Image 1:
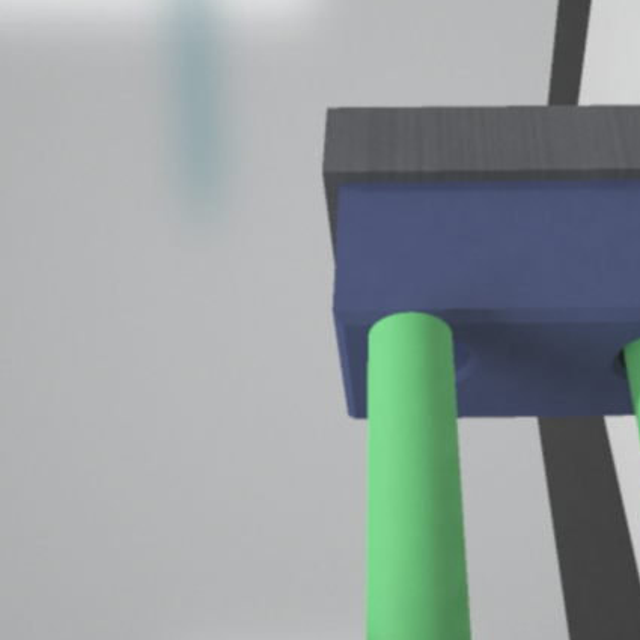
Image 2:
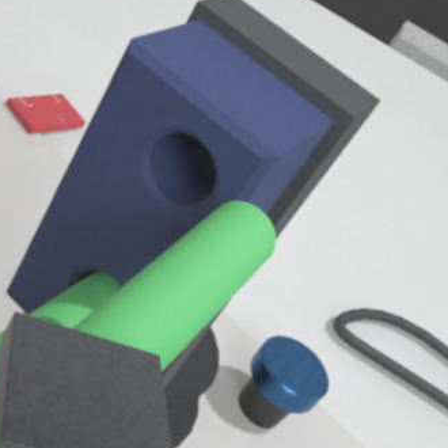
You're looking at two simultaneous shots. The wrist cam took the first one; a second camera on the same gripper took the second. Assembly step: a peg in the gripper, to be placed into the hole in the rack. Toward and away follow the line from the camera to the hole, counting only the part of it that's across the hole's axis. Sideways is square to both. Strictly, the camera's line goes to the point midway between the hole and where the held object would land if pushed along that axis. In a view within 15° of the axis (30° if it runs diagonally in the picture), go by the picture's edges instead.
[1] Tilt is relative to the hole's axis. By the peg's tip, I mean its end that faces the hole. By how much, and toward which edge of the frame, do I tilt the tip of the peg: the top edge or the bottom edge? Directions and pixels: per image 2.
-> 3° toward the bottom edge

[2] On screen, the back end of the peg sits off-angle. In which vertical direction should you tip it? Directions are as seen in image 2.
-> Up

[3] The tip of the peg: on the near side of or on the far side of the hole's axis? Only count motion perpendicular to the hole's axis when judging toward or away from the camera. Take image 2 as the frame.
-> near side

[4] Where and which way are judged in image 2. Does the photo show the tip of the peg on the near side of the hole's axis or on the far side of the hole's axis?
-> near side
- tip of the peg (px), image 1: (410, 337)
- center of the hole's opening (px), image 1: (427, 363)
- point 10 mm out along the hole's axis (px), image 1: (428, 415)
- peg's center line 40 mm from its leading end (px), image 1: (417, 603)
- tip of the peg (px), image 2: (242, 233)
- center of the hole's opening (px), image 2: (178, 171)
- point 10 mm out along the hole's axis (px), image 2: (150, 186)
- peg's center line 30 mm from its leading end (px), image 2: (158, 312)
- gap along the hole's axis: 6.2 mm
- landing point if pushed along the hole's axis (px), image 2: (257, 222)
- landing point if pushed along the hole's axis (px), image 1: (410, 304)

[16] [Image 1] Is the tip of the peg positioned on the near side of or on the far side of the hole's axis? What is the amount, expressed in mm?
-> near side, 18.3 mm

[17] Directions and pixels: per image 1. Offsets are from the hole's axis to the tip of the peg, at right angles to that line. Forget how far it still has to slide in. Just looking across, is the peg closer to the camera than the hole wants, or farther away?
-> closer
